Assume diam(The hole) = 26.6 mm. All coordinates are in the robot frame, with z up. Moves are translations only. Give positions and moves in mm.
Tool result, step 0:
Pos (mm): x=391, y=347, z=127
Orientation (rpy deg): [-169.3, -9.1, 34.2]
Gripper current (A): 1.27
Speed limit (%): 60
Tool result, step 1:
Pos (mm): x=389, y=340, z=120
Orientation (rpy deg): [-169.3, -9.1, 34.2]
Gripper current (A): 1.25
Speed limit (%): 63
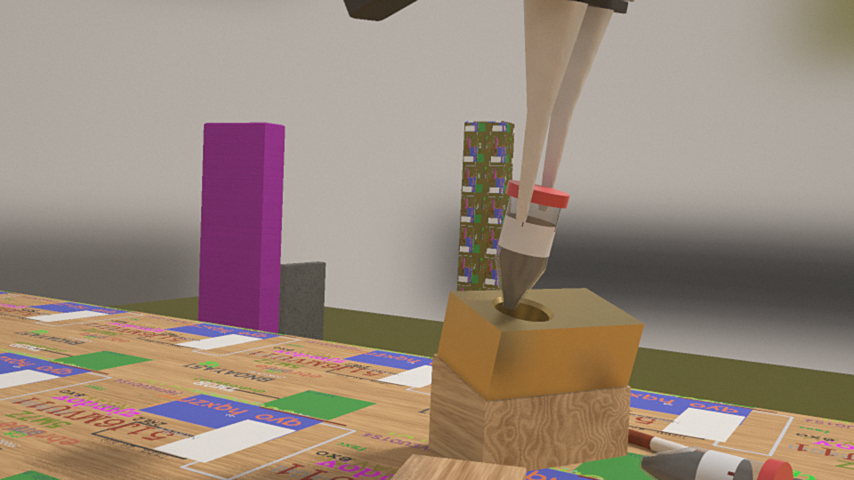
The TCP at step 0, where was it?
x=391, y=347, z=127
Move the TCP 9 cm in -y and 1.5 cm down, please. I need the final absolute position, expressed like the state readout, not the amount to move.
x=389, y=250, z=105
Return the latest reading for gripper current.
1.25 A
